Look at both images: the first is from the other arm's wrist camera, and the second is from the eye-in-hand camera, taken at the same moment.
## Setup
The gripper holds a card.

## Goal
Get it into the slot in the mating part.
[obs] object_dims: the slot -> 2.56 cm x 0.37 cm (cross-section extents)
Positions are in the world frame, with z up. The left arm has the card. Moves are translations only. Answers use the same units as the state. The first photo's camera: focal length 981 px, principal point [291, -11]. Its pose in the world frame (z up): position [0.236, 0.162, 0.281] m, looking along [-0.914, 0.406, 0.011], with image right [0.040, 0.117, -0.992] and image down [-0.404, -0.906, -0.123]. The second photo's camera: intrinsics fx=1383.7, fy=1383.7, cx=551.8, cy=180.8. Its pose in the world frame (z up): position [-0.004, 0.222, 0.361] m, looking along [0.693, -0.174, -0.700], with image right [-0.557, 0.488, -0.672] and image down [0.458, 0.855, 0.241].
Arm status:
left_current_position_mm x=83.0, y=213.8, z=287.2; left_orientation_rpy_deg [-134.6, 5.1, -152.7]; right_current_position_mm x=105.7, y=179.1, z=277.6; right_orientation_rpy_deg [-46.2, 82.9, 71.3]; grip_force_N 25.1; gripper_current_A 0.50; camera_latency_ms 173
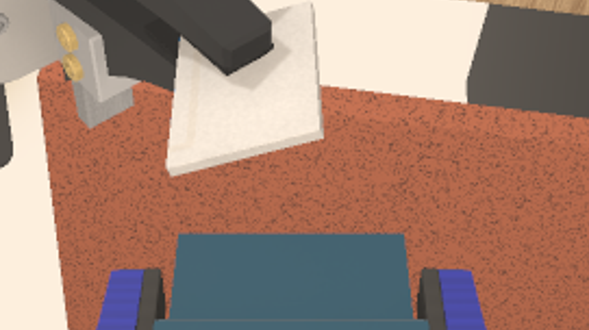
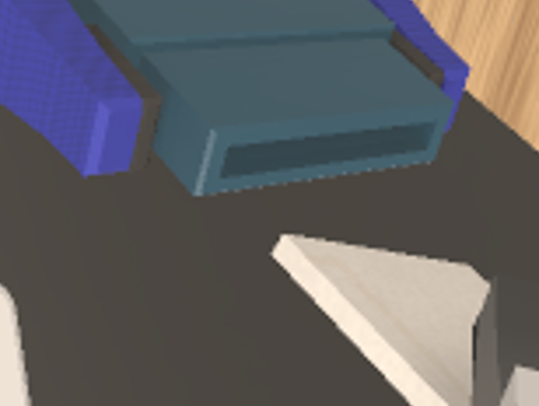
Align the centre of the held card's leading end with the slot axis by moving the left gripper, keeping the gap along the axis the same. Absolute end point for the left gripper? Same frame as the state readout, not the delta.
x=83.5, y=214.7, z=280.3
